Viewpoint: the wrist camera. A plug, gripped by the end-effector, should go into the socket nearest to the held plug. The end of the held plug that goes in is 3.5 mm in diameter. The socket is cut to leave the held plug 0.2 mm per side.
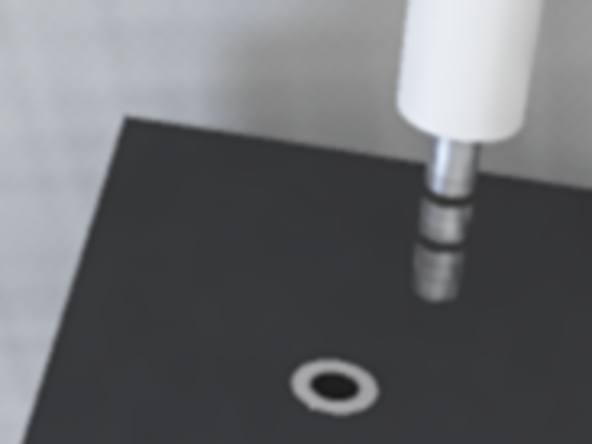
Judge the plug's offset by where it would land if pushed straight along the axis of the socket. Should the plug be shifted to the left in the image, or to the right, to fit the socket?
It should be shifted to the left.
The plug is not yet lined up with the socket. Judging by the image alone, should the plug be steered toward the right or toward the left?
Toward the left
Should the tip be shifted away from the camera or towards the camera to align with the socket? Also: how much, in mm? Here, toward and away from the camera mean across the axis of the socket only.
4.0 mm towards
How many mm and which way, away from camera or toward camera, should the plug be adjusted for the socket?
4.0 mm toward the camera.
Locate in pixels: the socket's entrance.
(334, 386)
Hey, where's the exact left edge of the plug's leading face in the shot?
(417, 291)
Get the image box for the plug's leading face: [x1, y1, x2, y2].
[417, 285, 450, 302]
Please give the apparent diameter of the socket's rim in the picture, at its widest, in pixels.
52
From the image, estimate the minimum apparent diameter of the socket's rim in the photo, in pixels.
31
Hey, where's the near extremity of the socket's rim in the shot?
(332, 402)
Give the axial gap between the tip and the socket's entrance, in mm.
6.6
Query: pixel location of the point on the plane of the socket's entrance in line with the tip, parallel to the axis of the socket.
(422, 369)
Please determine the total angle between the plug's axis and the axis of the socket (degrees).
1.8
